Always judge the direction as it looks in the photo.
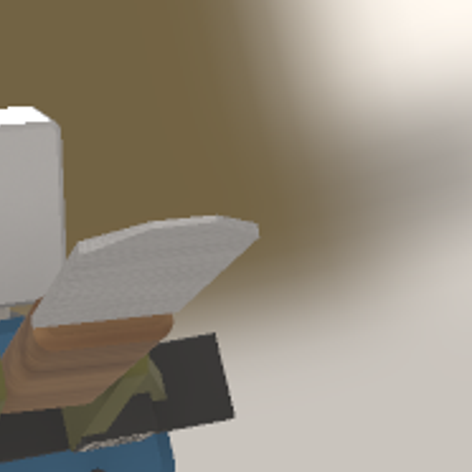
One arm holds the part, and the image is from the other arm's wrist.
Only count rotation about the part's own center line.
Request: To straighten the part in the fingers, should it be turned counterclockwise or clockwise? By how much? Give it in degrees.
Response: Counterclockwise, 4.2°
